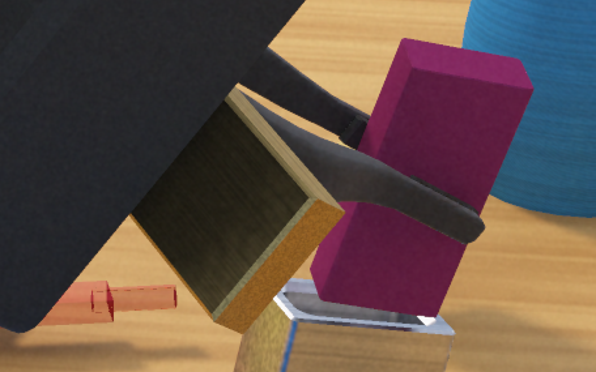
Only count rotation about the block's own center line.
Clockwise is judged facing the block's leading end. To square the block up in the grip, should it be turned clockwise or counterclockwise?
Clockwise
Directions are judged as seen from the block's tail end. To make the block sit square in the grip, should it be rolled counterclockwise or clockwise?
Counterclockwise
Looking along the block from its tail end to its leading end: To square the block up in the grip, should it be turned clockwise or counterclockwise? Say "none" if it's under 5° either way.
Counterclockwise
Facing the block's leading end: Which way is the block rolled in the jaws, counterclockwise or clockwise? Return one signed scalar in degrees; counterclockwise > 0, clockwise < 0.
21
